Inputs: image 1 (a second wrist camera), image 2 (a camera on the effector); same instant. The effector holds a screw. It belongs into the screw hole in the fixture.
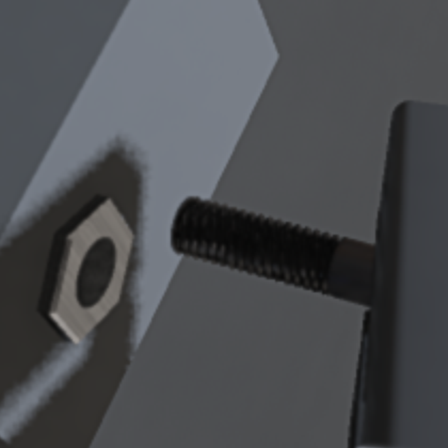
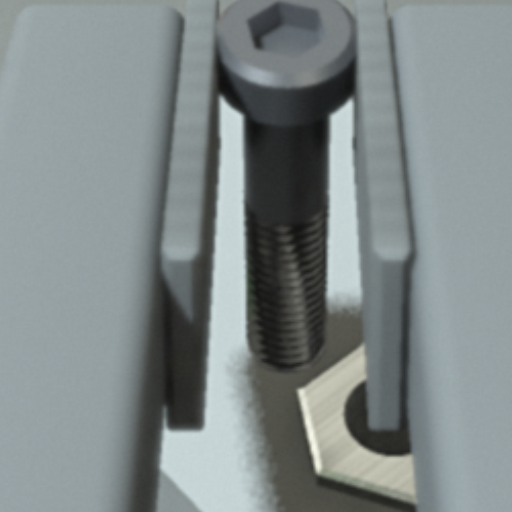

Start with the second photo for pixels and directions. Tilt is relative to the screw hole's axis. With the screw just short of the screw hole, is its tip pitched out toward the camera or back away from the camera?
Out toward the camera
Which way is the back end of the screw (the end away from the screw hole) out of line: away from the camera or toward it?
Away from the camera
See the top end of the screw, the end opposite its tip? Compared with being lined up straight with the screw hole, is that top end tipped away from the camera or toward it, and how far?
Away from the camera, 2 degrees.
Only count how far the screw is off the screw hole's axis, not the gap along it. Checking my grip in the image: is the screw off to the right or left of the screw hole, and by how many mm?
Left, 8.1 mm
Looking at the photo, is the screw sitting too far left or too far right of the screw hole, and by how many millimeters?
Too far left, 8.1 mm
